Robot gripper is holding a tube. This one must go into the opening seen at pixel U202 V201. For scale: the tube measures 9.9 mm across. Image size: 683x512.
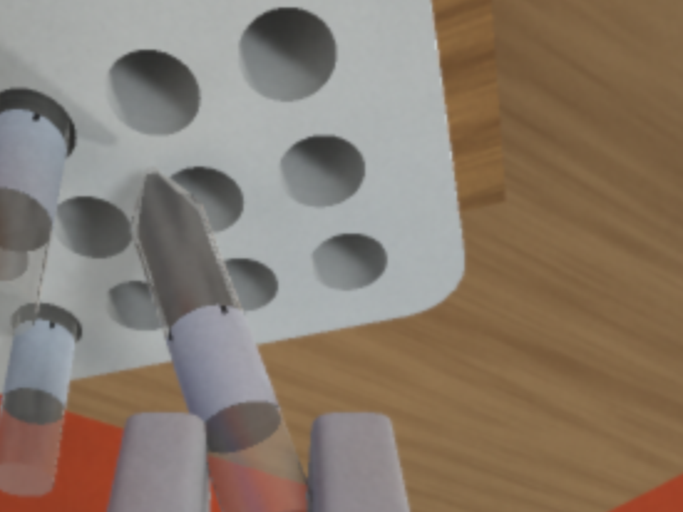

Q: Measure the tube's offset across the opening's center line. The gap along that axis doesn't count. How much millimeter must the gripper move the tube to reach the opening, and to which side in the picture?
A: 7 mm to the right
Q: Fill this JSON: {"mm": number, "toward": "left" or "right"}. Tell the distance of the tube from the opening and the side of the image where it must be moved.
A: {"mm": 7, "toward": "right"}
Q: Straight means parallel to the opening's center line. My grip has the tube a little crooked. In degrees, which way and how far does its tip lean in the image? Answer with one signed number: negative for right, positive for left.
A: 18°
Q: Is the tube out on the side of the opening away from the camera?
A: No
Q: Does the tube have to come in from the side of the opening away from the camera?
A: No
